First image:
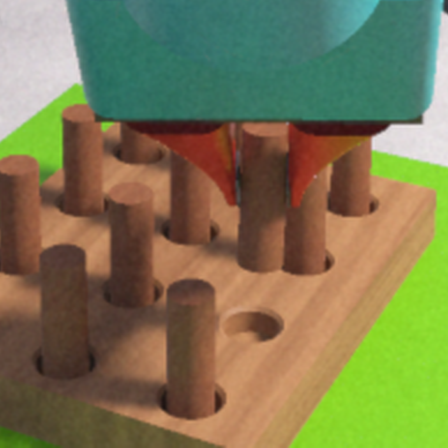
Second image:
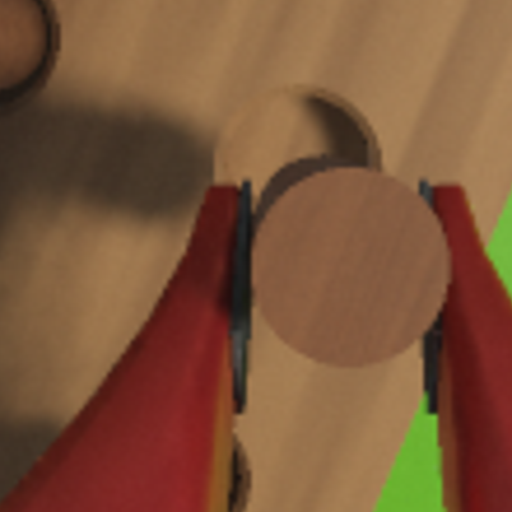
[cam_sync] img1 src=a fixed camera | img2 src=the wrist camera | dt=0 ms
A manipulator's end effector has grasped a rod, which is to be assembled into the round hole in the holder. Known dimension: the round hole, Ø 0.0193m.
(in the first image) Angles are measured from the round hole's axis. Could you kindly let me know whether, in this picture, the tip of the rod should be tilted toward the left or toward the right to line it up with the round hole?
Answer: The tip should be tilted toward the right.
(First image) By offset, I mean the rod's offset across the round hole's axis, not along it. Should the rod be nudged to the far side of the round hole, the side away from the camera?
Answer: Yes
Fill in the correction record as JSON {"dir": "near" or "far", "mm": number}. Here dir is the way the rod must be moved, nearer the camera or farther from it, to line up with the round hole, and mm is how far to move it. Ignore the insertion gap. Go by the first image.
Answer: {"dir": "far", "mm": 3}
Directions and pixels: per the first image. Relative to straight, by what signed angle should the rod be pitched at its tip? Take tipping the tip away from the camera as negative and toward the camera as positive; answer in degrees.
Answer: -5°
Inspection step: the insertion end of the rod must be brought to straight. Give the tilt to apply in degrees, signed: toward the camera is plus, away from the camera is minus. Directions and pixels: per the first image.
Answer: -5°
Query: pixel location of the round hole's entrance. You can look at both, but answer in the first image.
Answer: (251, 323)
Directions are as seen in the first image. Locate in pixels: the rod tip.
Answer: (259, 262)
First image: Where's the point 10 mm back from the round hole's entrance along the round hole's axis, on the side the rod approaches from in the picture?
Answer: (251, 297)
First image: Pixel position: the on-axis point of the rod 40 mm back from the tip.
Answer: (265, 147)
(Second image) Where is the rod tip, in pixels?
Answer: (321, 222)
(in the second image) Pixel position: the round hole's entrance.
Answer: (298, 169)
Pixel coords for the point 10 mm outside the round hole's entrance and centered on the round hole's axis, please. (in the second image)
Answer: (298, 179)
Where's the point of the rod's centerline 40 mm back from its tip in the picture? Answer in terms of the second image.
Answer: (344, 258)
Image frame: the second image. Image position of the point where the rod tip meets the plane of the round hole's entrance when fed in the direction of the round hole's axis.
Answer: (318, 190)
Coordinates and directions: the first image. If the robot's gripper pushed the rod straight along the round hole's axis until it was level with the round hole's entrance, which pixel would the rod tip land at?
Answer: (258, 329)
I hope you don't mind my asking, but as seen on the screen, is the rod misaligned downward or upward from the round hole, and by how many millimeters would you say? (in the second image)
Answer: Downward, 3 mm
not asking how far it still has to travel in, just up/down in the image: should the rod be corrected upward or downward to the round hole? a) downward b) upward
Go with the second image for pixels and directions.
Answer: b
